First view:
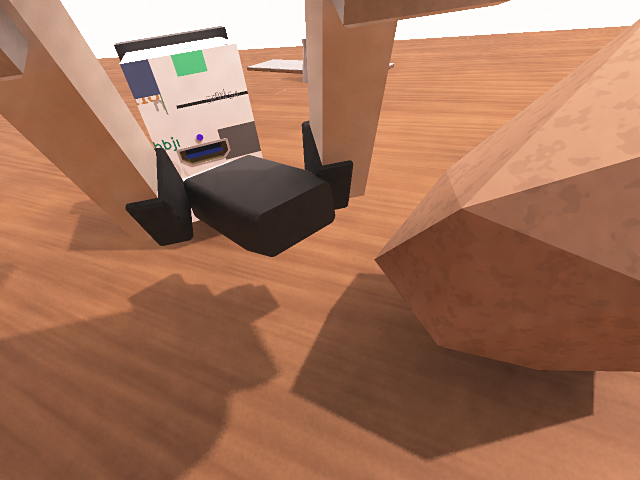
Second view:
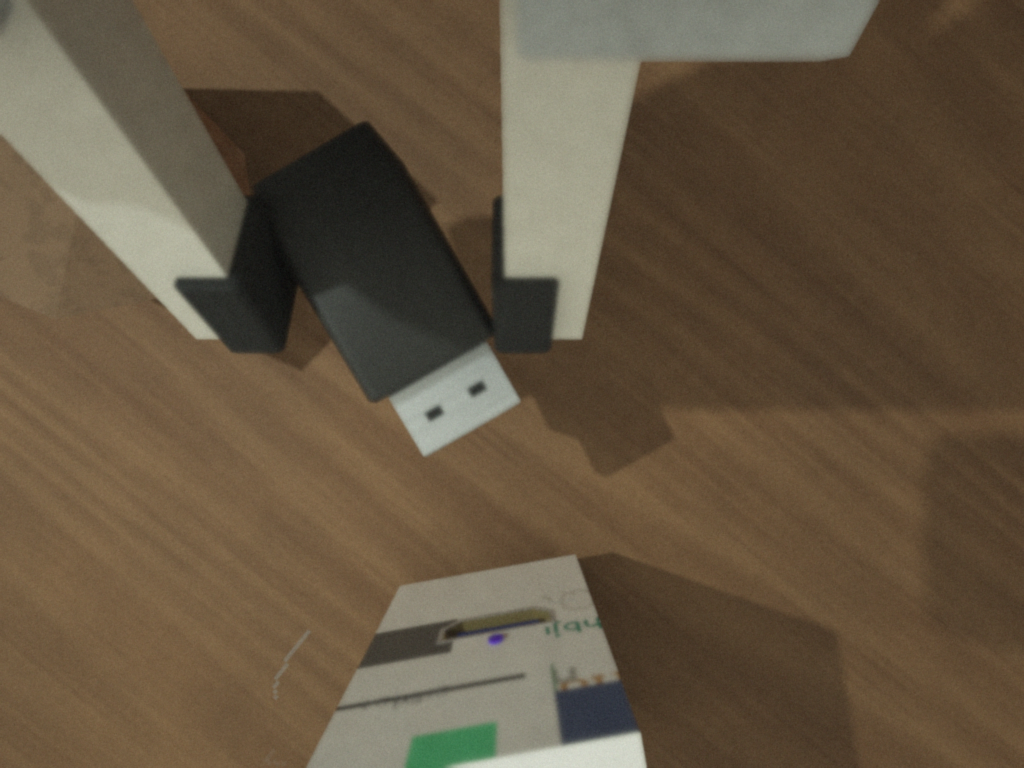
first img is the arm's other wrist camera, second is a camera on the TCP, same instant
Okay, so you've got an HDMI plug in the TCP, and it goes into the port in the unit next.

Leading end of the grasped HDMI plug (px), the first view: (207, 178)
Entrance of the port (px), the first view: (205, 153)
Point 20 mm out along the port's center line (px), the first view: (214, 177)
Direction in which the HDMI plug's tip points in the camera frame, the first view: [-0.65, -0.32, 0.69]
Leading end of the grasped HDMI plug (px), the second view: (473, 427)
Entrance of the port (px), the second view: (497, 622)
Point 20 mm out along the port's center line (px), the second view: (470, 477)
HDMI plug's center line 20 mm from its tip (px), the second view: (393, 291)
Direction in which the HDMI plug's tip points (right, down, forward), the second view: [0.49, 0.86, 0.10]
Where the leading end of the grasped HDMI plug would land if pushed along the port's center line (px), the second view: (510, 629)
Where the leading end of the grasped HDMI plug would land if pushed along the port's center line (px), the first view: (196, 145)

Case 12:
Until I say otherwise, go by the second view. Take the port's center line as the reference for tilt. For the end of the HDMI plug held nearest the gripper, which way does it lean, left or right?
left

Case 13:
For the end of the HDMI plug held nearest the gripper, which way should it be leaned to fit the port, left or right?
right

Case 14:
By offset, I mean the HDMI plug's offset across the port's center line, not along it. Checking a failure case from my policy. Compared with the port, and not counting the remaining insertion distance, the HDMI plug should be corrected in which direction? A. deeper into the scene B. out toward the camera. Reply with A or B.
A

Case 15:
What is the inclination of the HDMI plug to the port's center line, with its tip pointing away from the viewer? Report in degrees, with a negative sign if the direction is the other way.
3

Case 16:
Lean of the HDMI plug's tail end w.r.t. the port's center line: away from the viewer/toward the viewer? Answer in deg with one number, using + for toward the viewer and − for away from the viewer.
3

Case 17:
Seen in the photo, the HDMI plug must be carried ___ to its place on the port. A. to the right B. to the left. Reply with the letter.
B

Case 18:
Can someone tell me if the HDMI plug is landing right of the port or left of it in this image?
It's landing right of it.

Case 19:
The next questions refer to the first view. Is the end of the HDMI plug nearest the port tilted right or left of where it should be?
left

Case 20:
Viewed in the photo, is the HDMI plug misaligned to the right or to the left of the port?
Left

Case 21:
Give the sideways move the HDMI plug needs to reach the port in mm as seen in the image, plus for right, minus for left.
+1.7 mm

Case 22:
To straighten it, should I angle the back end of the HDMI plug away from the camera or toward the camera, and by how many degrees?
Away from the camera, 5 degrees
